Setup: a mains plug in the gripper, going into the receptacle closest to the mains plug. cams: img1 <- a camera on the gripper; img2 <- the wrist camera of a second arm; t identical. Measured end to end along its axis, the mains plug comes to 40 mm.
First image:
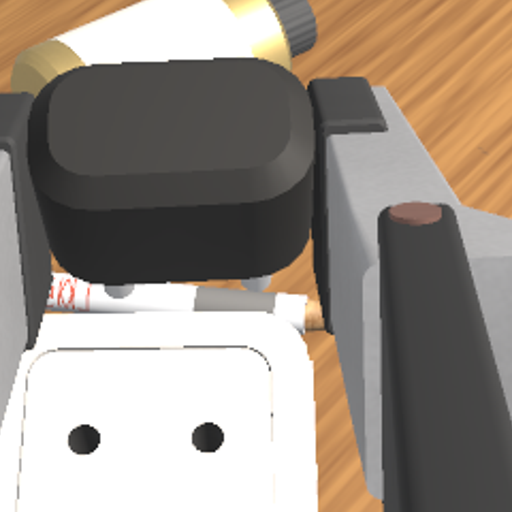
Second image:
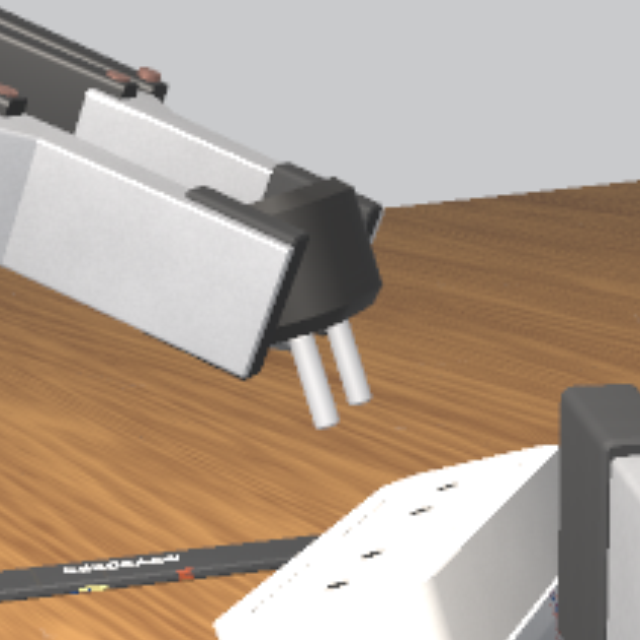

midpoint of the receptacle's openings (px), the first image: [145, 438]
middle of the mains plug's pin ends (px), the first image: [187, 283]
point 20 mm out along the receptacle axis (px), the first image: [134, 384]
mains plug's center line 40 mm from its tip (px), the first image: [169, 118]
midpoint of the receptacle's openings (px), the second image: [355, 569]
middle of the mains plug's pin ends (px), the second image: [345, 414]
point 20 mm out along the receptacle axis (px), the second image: [323, 468]
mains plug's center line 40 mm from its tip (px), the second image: [278, 195]
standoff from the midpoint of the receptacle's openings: 29.9 mm
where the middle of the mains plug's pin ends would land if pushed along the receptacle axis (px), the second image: [393, 571]
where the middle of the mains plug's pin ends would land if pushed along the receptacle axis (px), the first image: [197, 374]
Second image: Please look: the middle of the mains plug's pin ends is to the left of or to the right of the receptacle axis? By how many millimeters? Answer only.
right, 6.6 mm
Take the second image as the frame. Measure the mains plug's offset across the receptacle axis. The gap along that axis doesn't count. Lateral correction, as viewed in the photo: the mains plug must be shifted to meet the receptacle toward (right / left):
Left
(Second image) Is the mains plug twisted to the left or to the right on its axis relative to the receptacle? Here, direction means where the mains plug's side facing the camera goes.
right
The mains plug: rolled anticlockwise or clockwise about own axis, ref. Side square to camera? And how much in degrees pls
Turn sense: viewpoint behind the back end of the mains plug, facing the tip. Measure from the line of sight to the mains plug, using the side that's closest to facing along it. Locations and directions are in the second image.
clockwise, 21°
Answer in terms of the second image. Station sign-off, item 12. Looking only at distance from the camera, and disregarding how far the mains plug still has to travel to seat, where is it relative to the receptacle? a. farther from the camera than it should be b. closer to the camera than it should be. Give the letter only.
b
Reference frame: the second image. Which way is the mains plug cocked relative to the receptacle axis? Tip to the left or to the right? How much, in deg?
0°
